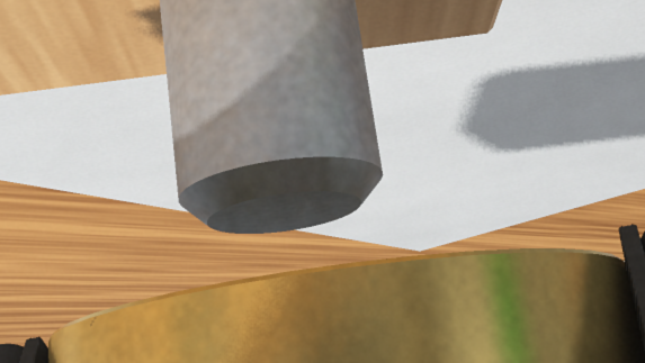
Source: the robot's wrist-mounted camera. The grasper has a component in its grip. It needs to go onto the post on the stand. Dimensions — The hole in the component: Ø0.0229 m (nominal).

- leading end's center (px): [341, 306]
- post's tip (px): [284, 213]
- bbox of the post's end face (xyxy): [206, 191, 361, 233]
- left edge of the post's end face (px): [207, 224]
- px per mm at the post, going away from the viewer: 3.1
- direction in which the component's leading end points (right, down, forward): [-0.13, -0.94, 0.32]
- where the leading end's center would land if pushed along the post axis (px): [326, 204]
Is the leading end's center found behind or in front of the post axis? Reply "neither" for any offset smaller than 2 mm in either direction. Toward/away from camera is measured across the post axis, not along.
neither
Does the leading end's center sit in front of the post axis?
yes
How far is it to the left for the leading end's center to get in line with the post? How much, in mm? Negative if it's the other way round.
3.3
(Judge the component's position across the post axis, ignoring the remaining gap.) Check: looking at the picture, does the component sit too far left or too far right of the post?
Too far right
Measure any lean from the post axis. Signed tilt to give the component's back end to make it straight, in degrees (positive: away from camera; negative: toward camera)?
-2°
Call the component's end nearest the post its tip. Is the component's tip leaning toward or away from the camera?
It's leaning toward the camera.
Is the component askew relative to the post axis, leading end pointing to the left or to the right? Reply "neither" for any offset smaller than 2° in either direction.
neither
